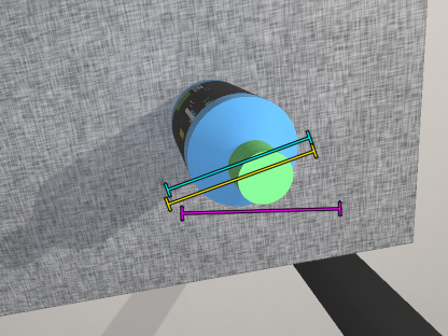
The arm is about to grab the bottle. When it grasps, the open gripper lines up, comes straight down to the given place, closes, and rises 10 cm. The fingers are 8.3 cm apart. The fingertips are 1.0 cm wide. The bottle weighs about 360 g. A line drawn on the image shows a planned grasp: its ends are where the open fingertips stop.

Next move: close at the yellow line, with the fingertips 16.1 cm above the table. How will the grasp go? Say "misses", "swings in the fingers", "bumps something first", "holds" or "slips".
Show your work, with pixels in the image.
Open fingertips: (168, 204) and (314, 151)
Way in: clear.
The fingers overlap it by 1.8 cm from their tips.
Width at the pads: 2.8 cm
Once gripped, the pads press on it head-on.
Weight: about 360 g
Center of mass: (226, 137), 0.2 cm horizontally from the middle of where it's gripped
The pads can hold that.
Answer: holds
